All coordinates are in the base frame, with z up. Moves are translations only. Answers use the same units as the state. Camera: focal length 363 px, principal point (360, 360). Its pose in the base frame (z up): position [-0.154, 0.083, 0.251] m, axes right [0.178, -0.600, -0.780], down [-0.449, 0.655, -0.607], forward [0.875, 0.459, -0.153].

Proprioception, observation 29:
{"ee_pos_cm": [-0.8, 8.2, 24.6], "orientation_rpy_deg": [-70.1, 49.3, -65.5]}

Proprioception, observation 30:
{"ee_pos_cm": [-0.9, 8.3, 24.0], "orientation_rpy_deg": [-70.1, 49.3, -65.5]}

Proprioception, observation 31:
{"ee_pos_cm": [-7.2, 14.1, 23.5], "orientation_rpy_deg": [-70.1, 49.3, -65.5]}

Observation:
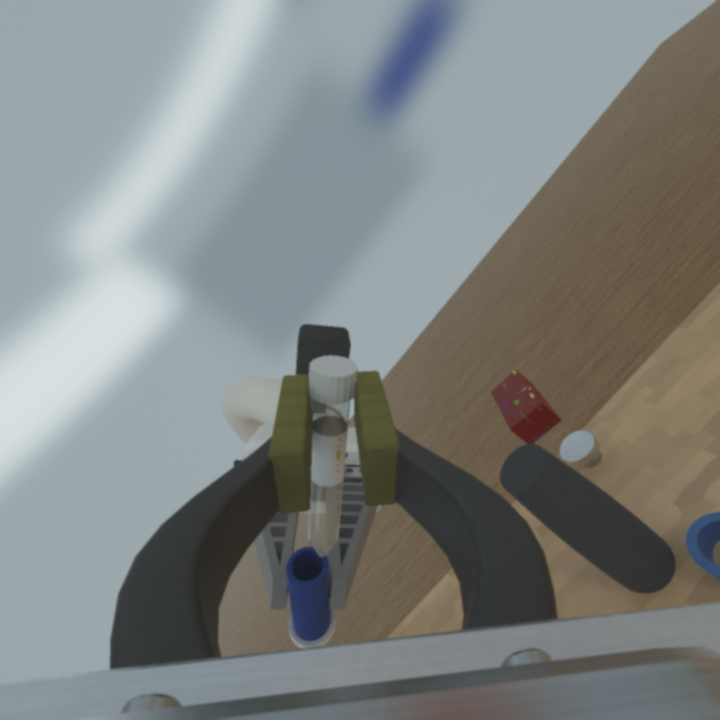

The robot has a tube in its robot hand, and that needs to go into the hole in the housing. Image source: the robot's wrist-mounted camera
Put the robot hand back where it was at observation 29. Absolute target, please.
[-0.8, 8.2, 24.6]
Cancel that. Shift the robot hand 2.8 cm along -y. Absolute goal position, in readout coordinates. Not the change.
[-7.2, 11.3, 23.5]
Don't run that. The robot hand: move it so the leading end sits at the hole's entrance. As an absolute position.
[-7.5, 14.5, 23.7]
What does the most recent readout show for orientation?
[-70.1, 49.3, -65.5]
